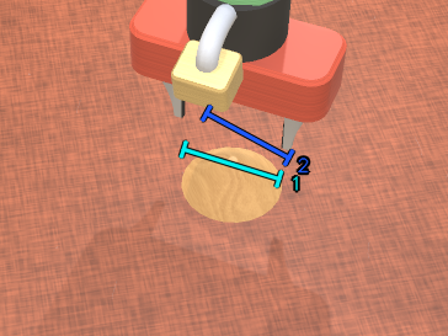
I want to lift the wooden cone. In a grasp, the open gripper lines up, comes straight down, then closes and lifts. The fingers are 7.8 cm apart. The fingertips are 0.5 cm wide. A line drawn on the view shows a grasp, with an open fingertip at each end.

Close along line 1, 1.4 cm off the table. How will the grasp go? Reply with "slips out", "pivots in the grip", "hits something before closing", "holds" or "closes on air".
slips out
